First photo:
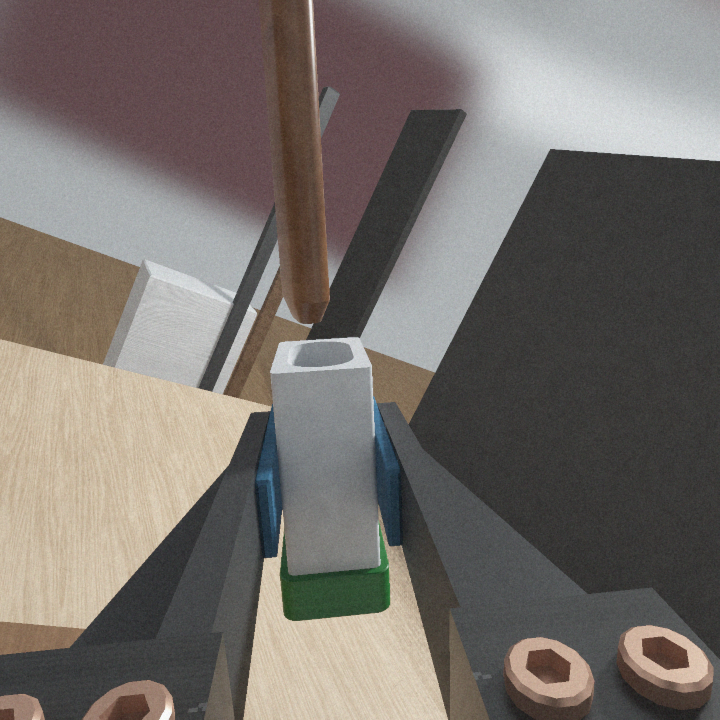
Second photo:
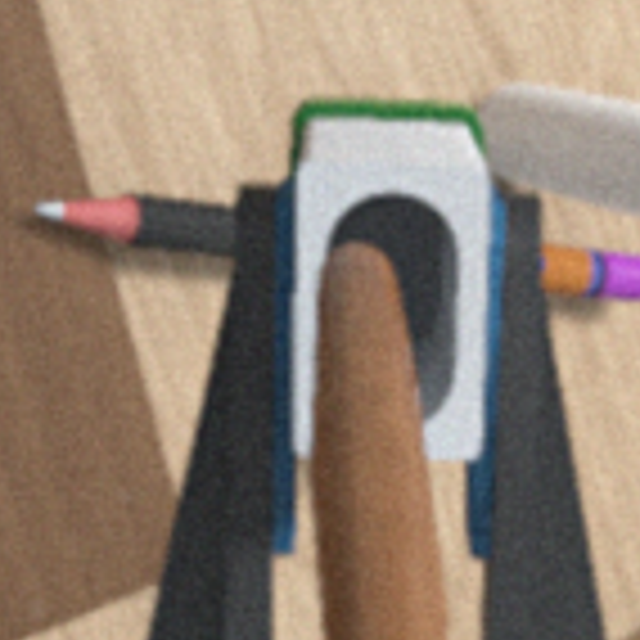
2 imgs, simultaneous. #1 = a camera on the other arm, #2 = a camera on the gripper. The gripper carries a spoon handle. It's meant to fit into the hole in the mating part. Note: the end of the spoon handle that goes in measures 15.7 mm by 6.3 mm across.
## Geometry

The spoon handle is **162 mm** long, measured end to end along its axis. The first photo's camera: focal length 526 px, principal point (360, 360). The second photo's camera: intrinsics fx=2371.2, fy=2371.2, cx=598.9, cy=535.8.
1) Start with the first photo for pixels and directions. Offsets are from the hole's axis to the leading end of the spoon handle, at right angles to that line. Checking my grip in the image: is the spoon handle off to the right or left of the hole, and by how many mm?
Left, 2 mm
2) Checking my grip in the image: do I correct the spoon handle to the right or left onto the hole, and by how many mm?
Right, 2 mm
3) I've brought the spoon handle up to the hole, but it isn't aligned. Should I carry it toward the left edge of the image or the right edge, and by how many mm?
The right edge, 2 mm
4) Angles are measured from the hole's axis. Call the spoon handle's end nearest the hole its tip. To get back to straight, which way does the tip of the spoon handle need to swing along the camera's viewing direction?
Toward the camera
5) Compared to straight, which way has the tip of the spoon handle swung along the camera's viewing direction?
Away from the camera
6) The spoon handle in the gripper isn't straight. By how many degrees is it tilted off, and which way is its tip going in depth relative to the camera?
2.1°, tip away from the camera
